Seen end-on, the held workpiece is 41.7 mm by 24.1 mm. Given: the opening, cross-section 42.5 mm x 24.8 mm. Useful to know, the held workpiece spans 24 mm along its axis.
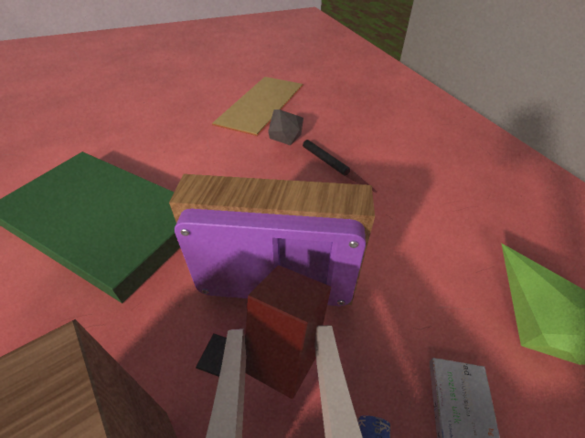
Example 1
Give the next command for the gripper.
Tilt the held workpiece's back end 23° right and 20° away from the camera, pivoting on its leading end. Move the held workpiece 0.7 mm right and 1.8 mm away from the camera. Then push it straight in.
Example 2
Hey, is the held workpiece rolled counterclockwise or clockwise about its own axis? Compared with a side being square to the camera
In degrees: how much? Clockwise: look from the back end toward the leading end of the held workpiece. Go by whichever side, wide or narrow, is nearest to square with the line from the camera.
19° counterclockwise
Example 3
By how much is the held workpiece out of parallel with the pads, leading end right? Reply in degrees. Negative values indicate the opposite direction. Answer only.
30
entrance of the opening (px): (303, 270)
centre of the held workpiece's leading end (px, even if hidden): (298, 312)
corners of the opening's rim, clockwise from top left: (276, 240), (332, 244), (325, 295), (279, 291)
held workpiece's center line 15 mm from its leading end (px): (281, 335)
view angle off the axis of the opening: 55°
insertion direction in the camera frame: [0.09, -0.72, 0.69]
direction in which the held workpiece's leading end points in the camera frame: [0.45, -0.37, 0.81]
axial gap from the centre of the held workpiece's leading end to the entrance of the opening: 23.7 mm
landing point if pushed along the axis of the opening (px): (302, 268)
